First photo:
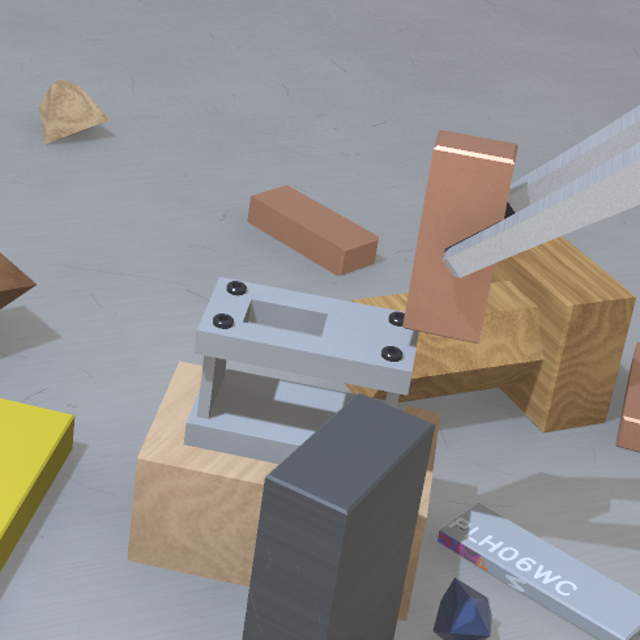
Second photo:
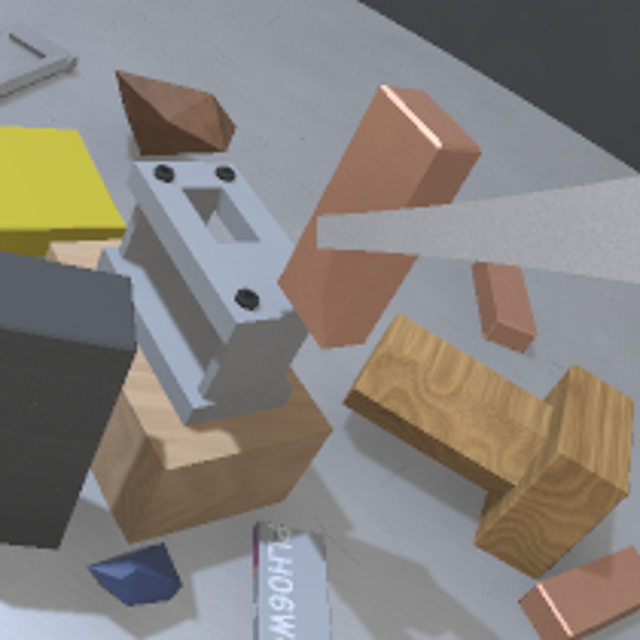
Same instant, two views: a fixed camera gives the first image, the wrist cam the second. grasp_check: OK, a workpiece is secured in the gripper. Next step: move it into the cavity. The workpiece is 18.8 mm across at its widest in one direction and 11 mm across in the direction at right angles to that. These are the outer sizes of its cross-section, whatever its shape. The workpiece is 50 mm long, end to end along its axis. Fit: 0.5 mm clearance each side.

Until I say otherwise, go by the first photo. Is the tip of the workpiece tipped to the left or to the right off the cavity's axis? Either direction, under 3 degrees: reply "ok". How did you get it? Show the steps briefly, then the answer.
Tip at (442, 326)
30 mm back along its center line: (462, 218)
If it were straight, that would be at (463, 218)
The difference has a component of 0.7 px to the left
At about 4.25 px/mm, that's 0.7 / 4.25 = 0.2 mm
Its tail end leans asin(0.2 / 30) = 0° that way
Answer: ok
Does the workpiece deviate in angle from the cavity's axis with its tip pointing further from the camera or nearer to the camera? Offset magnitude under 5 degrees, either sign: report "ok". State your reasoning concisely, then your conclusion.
If it were straight, the workpiece would be seen about 61° from end-on
It's seen about 60° from end-on
Its tail end leans 61 - 60 = 1° nearer to the camera, so its tip points further from the camera
Answer: ok
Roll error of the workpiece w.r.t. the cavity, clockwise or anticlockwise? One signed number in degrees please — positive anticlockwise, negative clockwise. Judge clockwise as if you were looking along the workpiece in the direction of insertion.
-3
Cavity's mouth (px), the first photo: (285, 317)
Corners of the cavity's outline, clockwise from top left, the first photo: (251, 299), (327, 313), (321, 337), (242, 322)
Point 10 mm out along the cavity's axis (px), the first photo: (290, 283)
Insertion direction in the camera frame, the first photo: [-0.10, 0.90, 0.43]
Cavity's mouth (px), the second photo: (220, 214)
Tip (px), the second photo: (318, 315)
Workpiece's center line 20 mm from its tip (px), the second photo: (360, 242)
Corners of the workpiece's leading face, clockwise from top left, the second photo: (280, 287), (316, 285), (357, 344), (321, 349)
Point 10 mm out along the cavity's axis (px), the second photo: (235, 180)
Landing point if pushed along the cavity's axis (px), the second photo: (307, 334)
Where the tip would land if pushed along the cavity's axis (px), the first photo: (439, 345)
